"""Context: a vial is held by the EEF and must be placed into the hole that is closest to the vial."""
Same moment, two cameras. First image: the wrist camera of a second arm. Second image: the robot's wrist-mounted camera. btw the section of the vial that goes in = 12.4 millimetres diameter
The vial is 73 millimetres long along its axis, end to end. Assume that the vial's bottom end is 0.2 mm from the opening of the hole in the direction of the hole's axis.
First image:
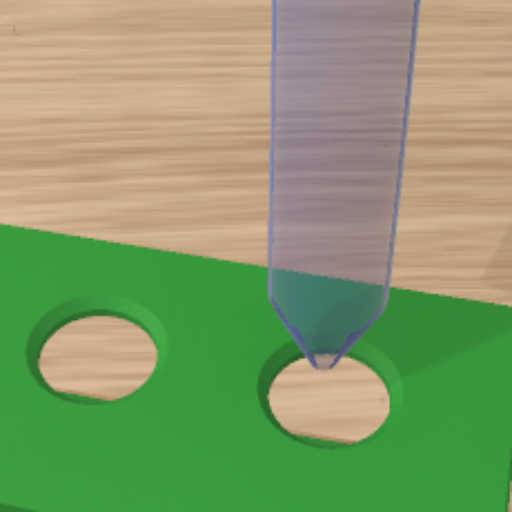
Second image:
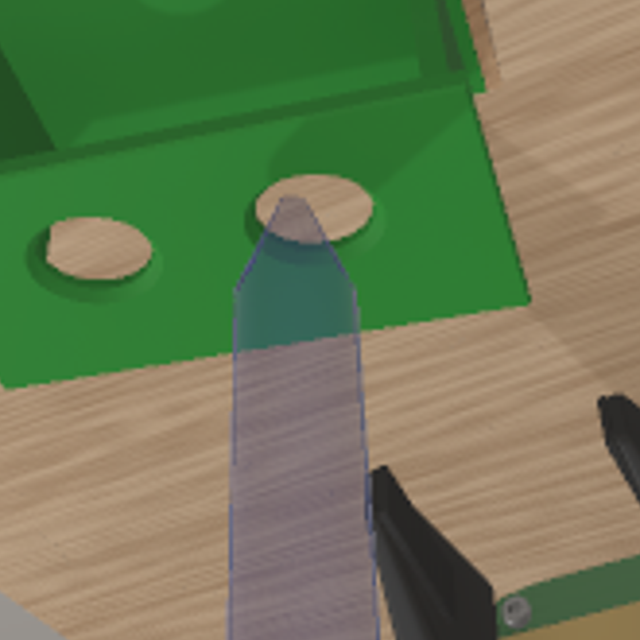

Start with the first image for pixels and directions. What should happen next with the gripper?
Move the vial 1 mm to the right and 4 mm nearer to the camera. Then guide it straight in.
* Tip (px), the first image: x=323, y=359
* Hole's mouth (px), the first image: x=330, y=389
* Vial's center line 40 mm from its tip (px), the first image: x=342, y=64
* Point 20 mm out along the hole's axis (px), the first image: x=344, y=260
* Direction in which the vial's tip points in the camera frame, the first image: [0.05, 0.71, 0.71]
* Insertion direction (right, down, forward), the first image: [0.03, 0.70, 0.71]
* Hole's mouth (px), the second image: x=314, y=222
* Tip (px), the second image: x=293, y=204
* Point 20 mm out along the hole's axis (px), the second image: x=325, y=398
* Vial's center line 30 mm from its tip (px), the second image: x=300, y=488
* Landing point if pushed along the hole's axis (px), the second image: x=293, y=203
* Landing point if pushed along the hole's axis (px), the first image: x=323, y=360

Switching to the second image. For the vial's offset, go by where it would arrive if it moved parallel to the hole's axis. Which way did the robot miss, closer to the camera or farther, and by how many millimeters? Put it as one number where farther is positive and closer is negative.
-3 mm

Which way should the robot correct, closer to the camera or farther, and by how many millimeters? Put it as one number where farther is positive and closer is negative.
+3 mm

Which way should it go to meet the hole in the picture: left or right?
Right

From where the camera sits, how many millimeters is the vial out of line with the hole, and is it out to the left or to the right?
2 mm, to the left
